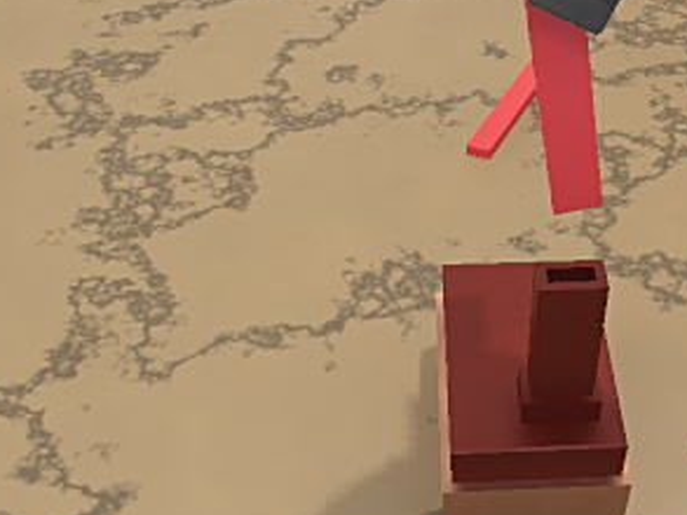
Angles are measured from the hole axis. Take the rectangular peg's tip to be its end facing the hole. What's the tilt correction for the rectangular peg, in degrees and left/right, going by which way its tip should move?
12° left
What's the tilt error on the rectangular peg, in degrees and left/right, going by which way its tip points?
12° right
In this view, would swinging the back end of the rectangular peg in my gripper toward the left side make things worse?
Yes
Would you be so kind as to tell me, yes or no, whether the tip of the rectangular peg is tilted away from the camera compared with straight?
No
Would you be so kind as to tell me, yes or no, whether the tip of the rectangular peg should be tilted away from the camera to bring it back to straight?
Yes
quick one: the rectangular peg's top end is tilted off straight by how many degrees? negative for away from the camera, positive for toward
-6°
